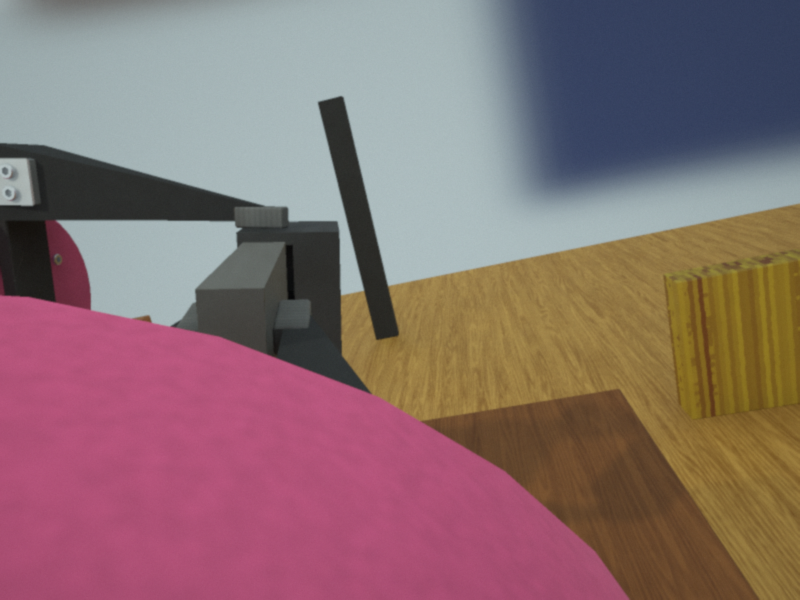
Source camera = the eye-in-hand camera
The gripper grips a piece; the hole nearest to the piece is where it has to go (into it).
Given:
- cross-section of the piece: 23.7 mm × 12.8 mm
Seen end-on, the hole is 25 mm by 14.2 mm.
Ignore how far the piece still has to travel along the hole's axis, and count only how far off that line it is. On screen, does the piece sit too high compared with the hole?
Yes
